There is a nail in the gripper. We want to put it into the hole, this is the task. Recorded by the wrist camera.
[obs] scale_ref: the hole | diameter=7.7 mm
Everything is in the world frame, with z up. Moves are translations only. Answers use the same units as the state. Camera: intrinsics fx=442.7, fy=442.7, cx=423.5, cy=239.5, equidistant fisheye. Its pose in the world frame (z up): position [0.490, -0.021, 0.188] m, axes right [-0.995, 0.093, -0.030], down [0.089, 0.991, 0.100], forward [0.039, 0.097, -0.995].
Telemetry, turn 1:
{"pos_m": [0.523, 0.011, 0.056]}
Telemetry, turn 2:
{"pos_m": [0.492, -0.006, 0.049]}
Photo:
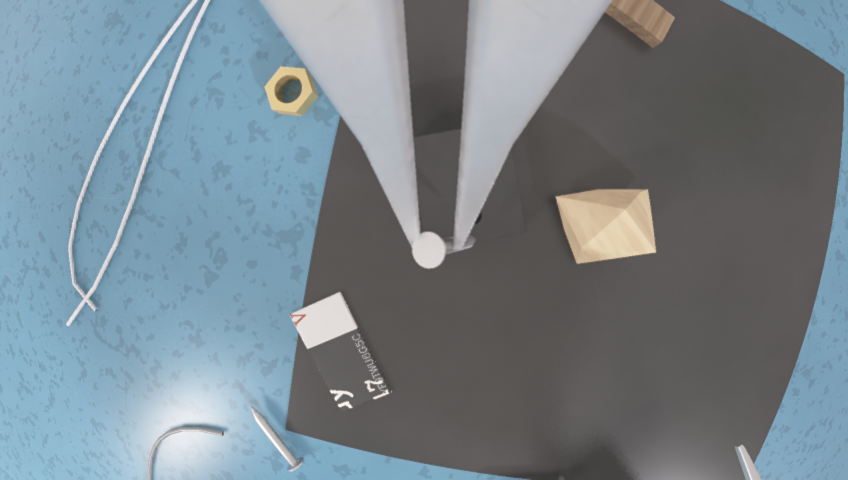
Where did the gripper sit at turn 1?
[0.523, 0.011, 0.056]
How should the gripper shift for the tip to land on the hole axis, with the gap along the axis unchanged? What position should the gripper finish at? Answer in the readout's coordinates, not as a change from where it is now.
[0.491, -0.014, 0.049]
